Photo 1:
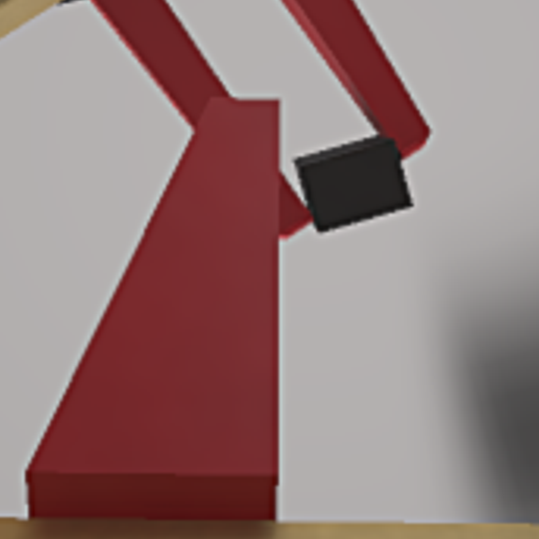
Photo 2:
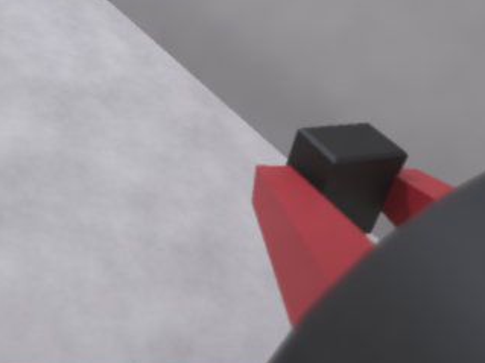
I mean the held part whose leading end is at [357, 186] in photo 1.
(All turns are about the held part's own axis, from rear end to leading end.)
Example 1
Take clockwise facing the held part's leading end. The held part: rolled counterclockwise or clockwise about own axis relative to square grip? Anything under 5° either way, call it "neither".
Clockwise
